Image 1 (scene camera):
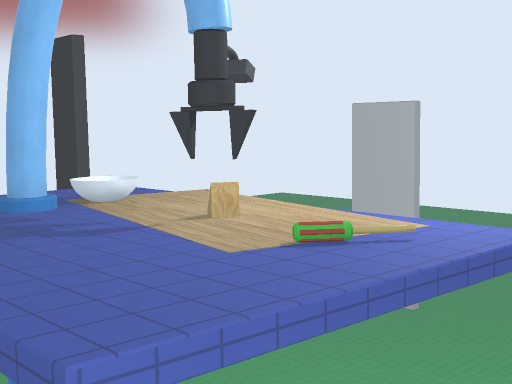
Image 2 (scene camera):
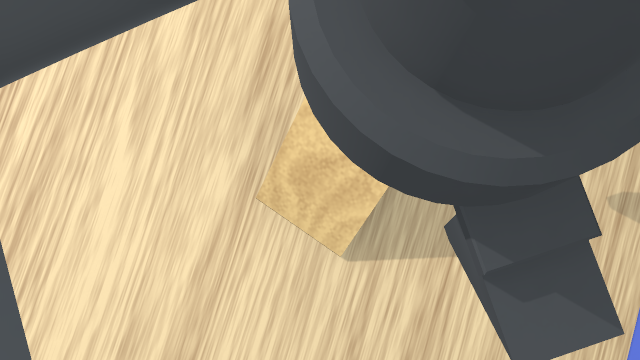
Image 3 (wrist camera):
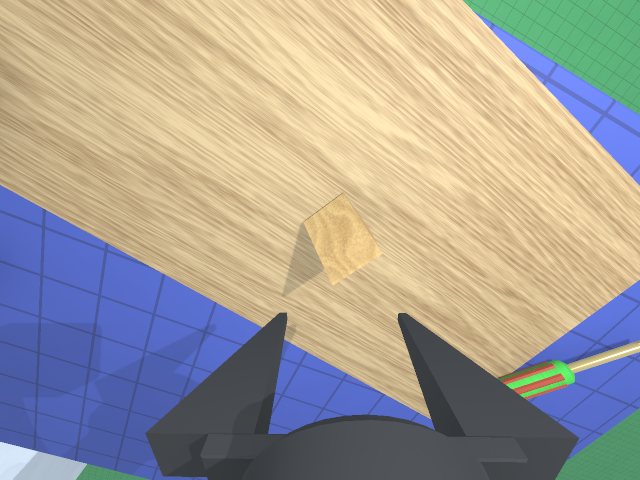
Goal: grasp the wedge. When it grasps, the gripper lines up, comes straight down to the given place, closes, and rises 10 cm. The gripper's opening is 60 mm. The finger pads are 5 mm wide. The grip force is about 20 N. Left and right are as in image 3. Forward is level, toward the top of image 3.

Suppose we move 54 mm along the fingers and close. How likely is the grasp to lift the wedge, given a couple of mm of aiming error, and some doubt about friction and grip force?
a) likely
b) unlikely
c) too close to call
b
